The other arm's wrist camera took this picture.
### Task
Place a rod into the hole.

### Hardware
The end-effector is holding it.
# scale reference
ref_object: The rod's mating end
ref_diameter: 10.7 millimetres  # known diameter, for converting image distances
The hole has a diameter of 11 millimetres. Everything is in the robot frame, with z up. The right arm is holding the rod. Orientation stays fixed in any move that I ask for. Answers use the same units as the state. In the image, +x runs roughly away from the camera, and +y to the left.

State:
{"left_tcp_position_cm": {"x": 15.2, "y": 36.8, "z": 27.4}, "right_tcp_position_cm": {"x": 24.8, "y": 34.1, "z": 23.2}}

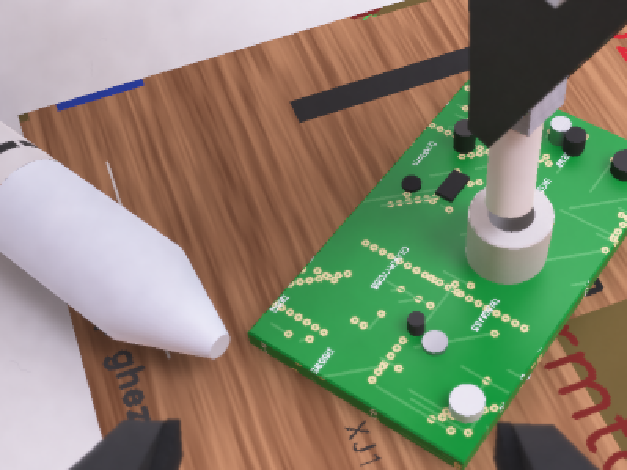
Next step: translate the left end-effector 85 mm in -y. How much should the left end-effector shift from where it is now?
{"x": 0.0, "y": -8.5, "z": 0.0}
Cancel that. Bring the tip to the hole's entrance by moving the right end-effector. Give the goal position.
{"x": 25.2, "y": 34.0, "z": 22.3}
